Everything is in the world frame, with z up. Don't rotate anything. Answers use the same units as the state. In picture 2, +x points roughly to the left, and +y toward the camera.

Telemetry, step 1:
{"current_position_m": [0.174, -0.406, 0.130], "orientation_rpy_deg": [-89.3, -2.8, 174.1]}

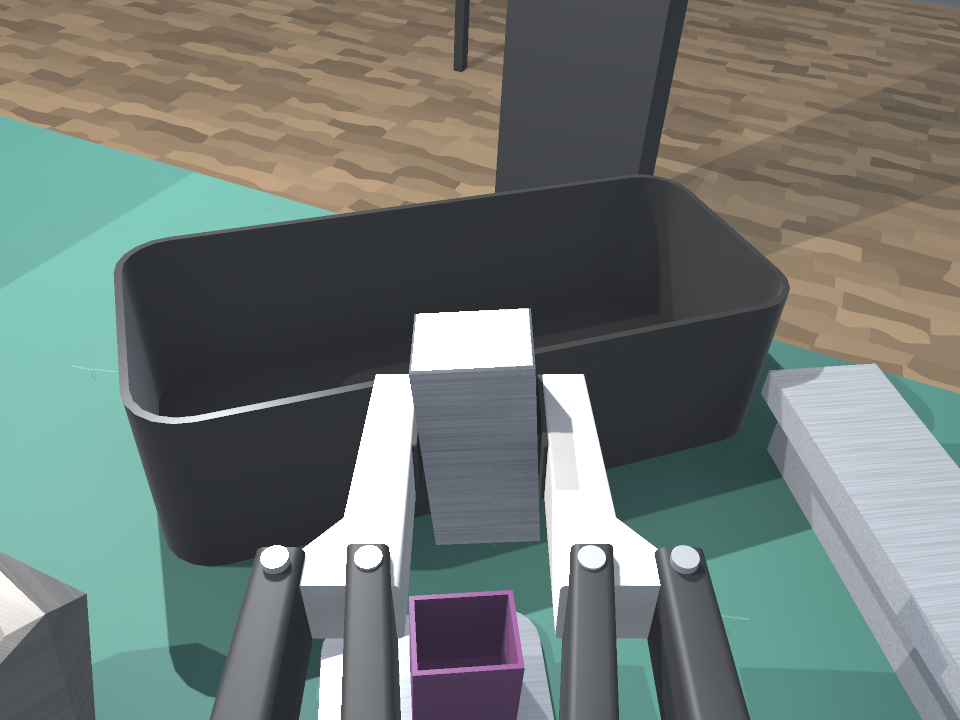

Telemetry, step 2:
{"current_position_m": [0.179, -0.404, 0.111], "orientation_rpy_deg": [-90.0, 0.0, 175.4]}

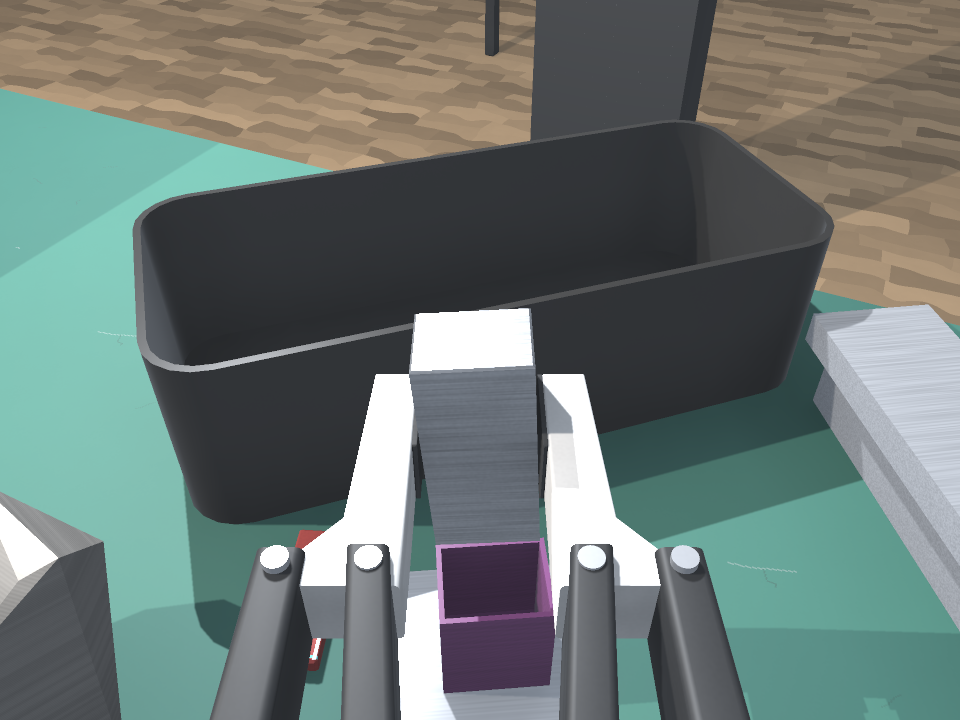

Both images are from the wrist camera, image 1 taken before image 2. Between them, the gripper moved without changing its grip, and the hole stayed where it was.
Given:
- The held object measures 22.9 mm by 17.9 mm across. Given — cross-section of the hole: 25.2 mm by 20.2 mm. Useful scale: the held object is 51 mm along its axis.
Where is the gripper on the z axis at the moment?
0.111
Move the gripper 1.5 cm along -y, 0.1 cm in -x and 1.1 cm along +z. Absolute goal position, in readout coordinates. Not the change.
[0.178, -0.419, 0.122]
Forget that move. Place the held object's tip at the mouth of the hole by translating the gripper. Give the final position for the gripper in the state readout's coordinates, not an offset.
[0.177, -0.402, 0.087]
